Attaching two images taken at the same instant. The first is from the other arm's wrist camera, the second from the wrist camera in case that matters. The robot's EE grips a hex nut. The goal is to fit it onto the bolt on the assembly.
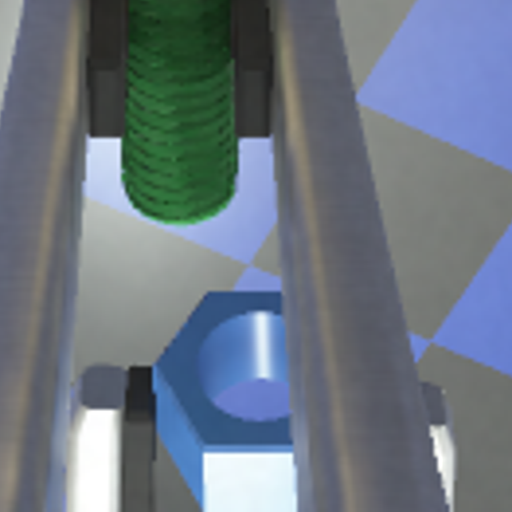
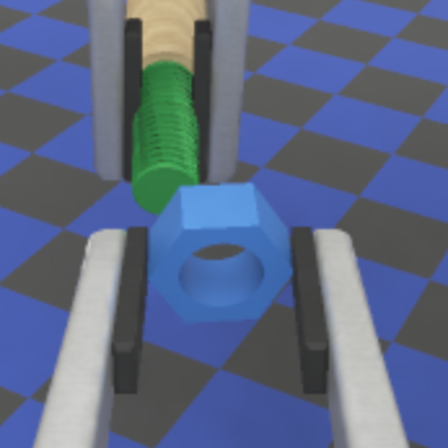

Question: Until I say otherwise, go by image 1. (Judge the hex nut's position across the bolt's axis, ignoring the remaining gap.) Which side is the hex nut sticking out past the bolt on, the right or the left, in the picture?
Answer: right

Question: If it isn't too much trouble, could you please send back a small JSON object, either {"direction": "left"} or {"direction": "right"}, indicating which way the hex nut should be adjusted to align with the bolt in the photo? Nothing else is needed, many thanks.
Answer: {"direction": "left"}

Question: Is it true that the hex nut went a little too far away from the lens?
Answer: No

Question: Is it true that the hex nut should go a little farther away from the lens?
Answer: Yes

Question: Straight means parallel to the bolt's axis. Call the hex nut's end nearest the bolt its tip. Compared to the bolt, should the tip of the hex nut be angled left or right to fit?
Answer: Right.

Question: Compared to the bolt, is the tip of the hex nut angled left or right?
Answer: Left.
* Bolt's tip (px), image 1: (180, 182)
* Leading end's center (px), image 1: (259, 365)
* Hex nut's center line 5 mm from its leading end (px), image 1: (261, 414)
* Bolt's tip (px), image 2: (165, 191)
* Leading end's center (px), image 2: (216, 230)
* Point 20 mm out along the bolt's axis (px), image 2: (165, 319)
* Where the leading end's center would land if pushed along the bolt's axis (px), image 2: (213, 159)
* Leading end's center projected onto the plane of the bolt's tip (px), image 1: (261, 239)

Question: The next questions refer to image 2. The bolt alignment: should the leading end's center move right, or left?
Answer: Left

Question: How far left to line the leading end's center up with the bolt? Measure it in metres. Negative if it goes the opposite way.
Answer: 0.0055
